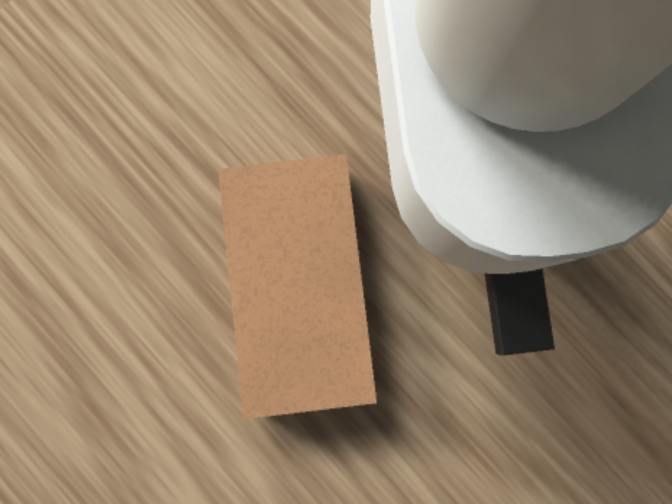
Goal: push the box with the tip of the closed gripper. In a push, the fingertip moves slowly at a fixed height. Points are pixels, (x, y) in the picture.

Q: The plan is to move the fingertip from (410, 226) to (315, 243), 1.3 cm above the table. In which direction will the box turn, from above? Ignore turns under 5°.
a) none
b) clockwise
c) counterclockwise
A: c
